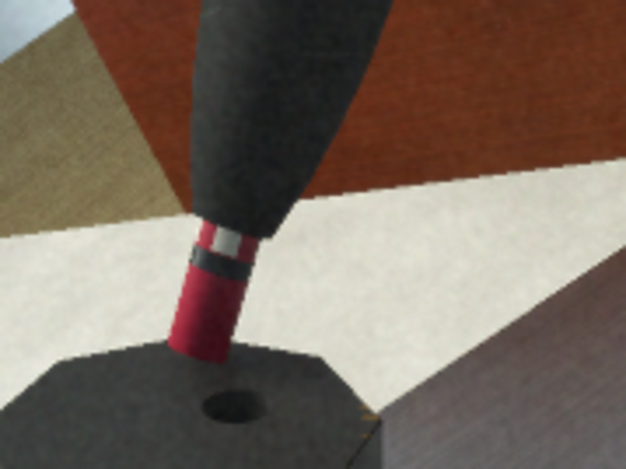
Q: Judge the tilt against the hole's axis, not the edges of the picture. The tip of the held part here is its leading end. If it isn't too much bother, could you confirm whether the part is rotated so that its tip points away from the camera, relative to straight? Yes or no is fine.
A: No
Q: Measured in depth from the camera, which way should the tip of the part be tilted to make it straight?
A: Away from the camera
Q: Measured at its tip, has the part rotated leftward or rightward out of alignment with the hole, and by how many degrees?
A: Leftward, 20°
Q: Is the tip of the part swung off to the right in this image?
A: No.
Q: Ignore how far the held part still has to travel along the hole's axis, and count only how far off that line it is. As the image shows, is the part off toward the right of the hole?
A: No
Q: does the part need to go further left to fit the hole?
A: no
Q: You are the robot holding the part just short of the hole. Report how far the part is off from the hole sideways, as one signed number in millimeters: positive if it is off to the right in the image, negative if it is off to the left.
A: -2.8 mm
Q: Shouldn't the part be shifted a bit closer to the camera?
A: Yes
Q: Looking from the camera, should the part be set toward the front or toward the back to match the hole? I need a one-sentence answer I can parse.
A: It should be set toward the front.
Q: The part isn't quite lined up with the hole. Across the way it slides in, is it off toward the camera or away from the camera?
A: away
